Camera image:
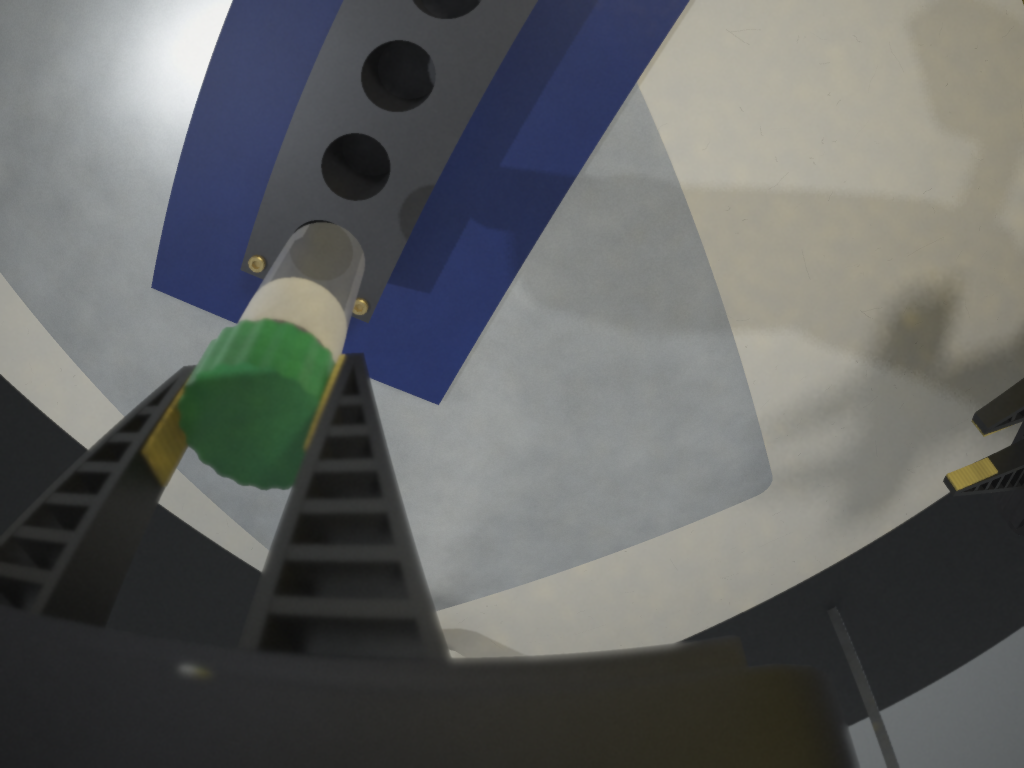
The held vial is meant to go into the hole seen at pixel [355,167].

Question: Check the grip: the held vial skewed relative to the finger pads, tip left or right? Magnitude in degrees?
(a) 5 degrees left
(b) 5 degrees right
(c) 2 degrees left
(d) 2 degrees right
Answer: a

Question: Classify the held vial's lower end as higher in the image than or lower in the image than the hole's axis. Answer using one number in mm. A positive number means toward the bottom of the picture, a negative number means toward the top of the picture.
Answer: 14

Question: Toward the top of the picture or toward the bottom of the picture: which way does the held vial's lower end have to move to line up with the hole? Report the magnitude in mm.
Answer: Up, 14 mm

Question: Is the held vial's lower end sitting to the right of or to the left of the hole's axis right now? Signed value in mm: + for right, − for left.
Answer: -2

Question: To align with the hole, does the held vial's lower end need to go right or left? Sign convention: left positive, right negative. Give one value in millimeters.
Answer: -2

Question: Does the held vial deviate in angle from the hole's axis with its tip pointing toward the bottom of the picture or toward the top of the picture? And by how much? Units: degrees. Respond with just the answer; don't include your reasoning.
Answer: 0 degrees
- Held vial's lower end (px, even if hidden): (324, 260)
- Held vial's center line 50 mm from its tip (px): (278, 366)
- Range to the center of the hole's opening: 18.8 cm
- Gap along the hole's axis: 41 mm
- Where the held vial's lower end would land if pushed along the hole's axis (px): (354, 209)
